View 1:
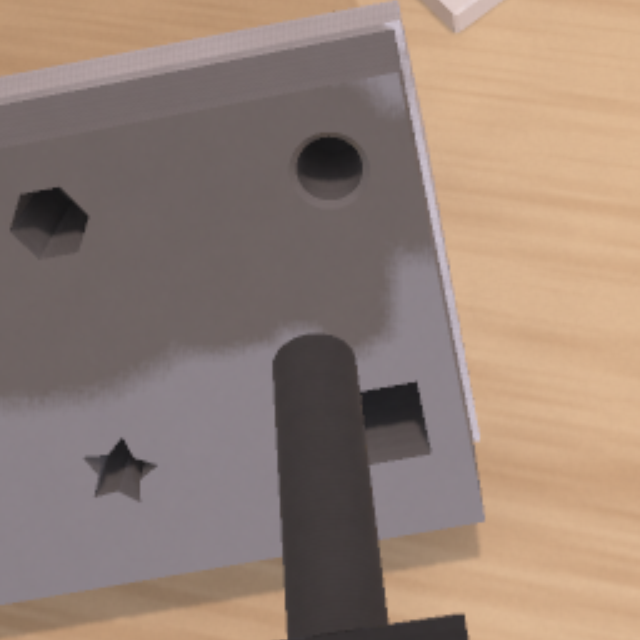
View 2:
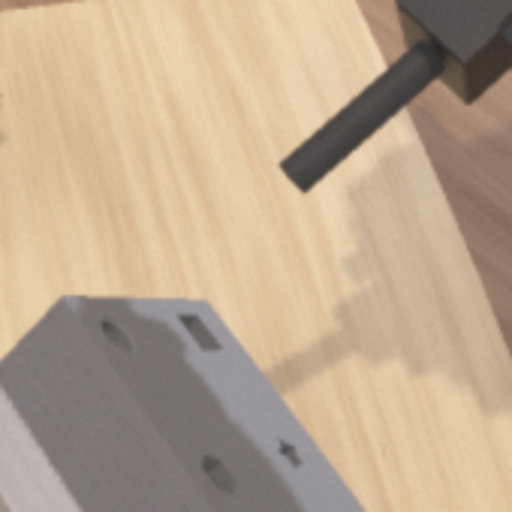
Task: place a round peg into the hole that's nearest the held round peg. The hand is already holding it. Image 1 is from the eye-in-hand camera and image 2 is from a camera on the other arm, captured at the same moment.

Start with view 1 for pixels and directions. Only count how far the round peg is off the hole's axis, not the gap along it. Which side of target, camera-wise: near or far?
Far.
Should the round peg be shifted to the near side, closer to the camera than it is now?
Yes
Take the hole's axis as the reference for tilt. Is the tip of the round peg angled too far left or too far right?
Too far left
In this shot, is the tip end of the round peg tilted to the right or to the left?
It's tilted to the left.
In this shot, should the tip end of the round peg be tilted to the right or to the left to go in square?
It should be tilted to the right.
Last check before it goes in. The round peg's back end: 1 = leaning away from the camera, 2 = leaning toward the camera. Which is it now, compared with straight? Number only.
1
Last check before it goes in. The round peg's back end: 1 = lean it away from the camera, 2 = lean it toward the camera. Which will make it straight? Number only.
2
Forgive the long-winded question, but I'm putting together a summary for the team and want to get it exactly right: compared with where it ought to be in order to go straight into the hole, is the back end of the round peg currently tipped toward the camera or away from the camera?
Away
